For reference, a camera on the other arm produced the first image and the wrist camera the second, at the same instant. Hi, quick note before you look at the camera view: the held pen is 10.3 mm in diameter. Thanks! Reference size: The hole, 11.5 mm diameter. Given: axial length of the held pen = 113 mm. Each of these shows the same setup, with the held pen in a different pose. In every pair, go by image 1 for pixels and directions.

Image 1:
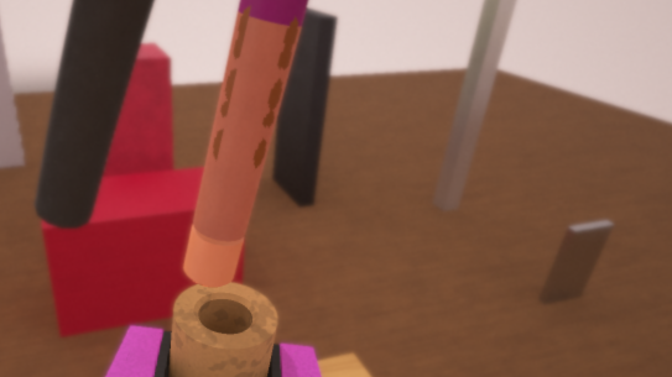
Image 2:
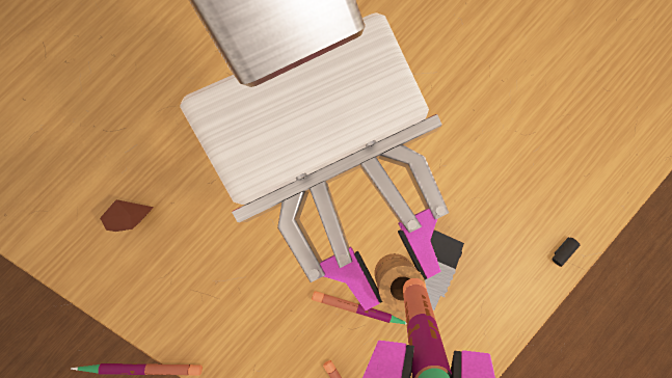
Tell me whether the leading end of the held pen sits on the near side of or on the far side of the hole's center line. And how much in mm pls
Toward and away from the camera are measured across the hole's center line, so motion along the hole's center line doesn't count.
0.1 mm to the far side
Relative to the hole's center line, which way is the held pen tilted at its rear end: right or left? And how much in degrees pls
5.9 degrees right

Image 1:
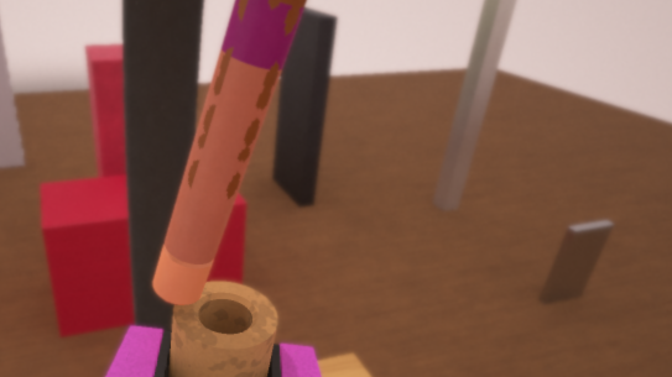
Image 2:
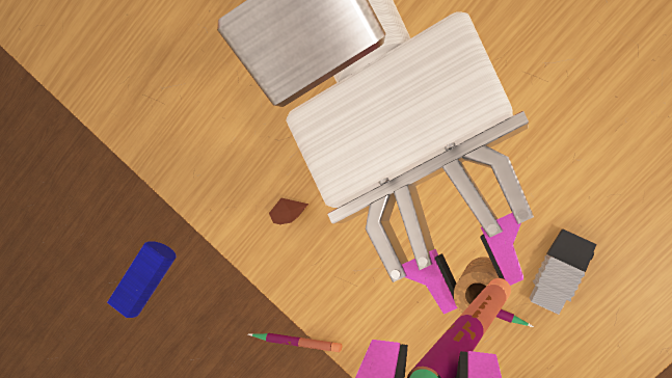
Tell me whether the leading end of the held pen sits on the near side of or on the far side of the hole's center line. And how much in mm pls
0.7 mm to the far side
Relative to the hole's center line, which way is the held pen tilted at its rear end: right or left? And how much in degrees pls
10.8 degrees right
